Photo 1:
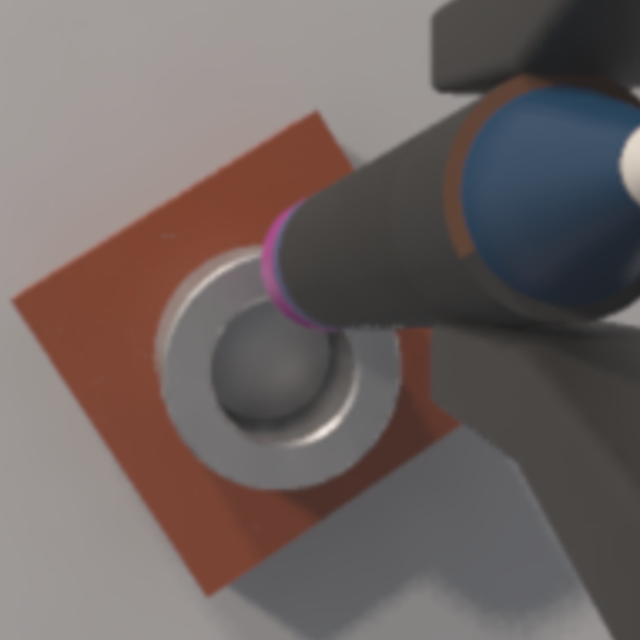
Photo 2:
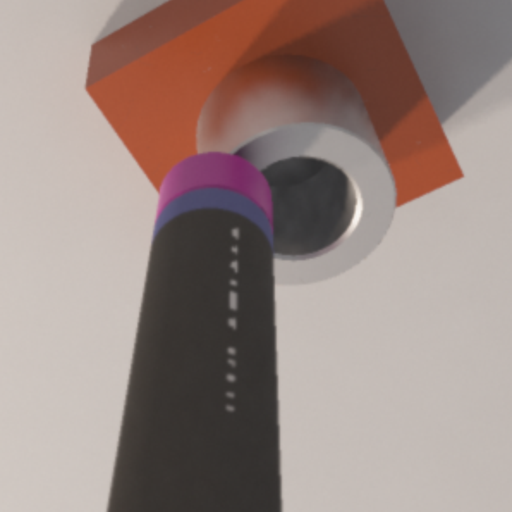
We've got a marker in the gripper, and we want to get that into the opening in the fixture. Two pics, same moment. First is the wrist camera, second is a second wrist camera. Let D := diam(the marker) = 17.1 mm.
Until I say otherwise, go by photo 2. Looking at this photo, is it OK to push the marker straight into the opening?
No. Swing the marker's rear end 5° right and 2° to the far side, pivoting on its leading end. Move the marker 12.5 mm right and 7.9 mm to the far side. Then push it straight in.
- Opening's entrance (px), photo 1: (283, 370)
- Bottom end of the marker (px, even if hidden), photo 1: (326, 264)
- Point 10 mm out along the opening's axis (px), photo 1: (293, 379)
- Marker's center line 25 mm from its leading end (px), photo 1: (365, 253)
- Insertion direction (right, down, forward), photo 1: [-0.22, 0.00, 0.98]
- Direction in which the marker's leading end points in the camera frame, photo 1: [-0.24, 0.09, 0.97]
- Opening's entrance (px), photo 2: (298, 210)
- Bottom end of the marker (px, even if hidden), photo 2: (215, 198)
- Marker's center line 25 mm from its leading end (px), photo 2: (208, 299)
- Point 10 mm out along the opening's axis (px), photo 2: (307, 247)
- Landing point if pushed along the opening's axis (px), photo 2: (213, 182)
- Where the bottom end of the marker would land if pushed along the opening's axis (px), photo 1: (321, 263)
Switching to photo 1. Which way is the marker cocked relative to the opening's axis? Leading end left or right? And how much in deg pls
1° left
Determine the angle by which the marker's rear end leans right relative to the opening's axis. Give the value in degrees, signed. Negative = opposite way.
1
